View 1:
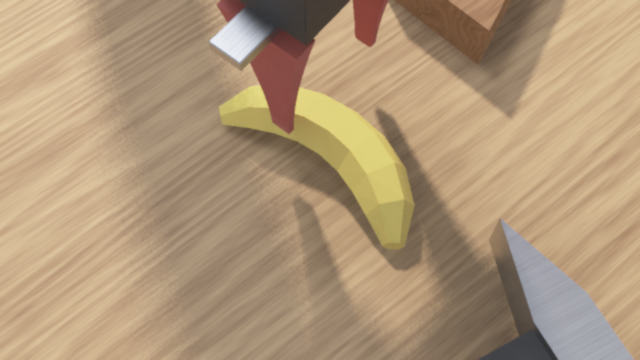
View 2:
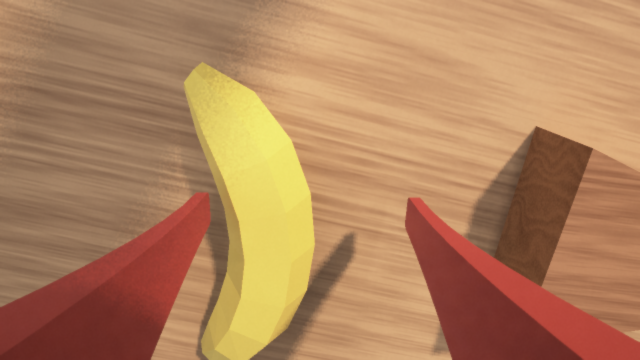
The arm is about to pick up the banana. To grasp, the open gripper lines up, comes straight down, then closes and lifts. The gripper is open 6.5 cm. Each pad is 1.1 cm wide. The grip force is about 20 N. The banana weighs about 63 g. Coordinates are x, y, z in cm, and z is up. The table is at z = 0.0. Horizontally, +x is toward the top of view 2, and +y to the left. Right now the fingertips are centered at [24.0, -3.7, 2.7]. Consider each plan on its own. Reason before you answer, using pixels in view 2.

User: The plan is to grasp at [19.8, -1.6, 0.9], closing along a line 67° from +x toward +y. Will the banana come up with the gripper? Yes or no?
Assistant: Open fingertips: [180, 259] and [330, 312]
Their height above the table: 0.9 cm
Way in: clear.
The fingers overlap it by 1.8 cm from their tips.
Width at the pads: 3.1 cm
Once gripped, the pads press on it head-on.
Weight: about 63 g
Center of mass: [255, 240], 2.2 cm horizontally from the middle of where it's gripped
The pads can hold that.
Answer: Yes

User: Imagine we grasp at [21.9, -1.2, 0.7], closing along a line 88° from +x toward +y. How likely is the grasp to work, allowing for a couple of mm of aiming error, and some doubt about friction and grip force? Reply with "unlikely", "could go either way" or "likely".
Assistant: Open fingertips: [163, 235] and [328, 239]
Their height above the table: 0.7 cm
Way in: clear.
The fingers overlap it by 2.1 cm from their tips.
Width at the pads: 3.2 cm
Once gripped, the pads press on it head-on.
Weight: about 63 g
Center of mass: [255, 240], 0.6 cm horizontally from the middle of where it's gripped
The pads can hold that.
Answer: likely

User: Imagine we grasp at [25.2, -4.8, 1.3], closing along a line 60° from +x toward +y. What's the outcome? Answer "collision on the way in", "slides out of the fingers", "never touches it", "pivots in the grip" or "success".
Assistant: Open fingertips: [257, 117] and [414, 205]
Their height above the table: 1.3 cm
Way in: a finger hits the banana at [245, 135].
Answer: collision on the way in

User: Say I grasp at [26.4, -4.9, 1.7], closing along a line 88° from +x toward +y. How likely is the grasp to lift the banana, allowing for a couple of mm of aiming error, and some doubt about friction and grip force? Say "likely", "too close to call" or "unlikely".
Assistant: Open fingertips: [246, 129] and [439, 134]
Their height above the table: 1.7 cm
Way in: a finger hits the banana at [242, 147].
Answer: unlikely
